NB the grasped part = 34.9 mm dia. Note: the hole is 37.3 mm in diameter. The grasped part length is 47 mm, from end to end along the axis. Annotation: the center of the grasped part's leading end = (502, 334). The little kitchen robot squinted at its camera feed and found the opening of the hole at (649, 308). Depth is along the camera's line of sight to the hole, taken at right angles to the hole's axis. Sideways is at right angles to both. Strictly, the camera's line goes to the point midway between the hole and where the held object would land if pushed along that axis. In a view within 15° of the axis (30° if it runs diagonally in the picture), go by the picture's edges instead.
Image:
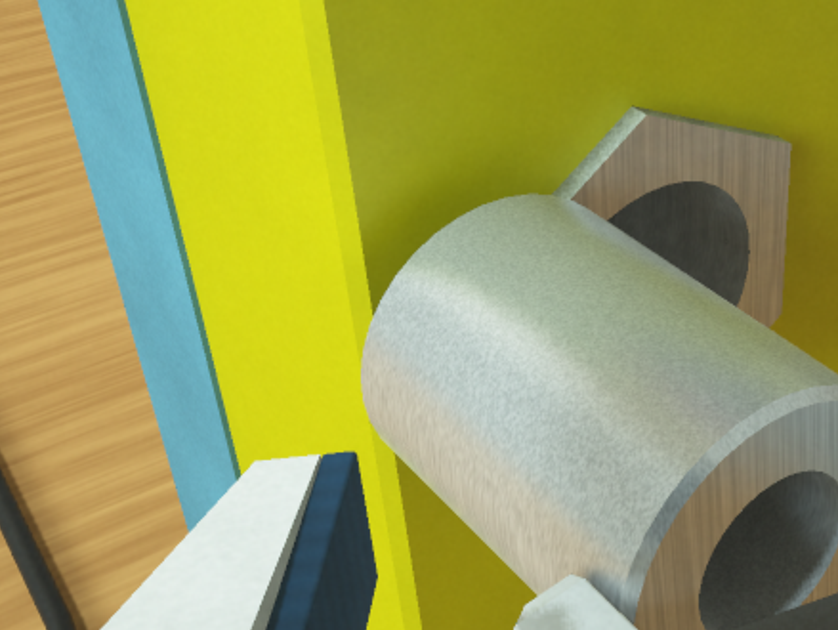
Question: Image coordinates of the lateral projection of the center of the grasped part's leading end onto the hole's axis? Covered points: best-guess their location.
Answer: (670, 323)

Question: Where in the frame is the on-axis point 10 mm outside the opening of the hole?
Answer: (700, 345)

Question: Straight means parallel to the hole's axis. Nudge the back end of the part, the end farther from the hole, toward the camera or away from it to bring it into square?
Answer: Away from it

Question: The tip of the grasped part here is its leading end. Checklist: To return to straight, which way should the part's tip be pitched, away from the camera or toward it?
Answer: The tip should be pitched 6° toward the camera.

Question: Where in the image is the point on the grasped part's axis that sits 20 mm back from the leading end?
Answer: (604, 417)

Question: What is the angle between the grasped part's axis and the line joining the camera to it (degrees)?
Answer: 44

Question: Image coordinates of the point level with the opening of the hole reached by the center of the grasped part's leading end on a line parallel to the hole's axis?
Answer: (480, 317)

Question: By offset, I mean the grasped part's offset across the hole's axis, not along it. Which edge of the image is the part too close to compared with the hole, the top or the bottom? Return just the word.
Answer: bottom

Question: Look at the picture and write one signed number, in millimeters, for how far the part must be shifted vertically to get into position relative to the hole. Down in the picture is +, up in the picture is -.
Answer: -13.2 mm

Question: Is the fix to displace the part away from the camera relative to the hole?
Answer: Yes

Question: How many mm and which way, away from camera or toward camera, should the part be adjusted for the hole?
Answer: 25.4 mm away from the camera.

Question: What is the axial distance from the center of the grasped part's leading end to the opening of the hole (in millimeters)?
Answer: 4.2

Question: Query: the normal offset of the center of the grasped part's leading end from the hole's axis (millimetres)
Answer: 28.6
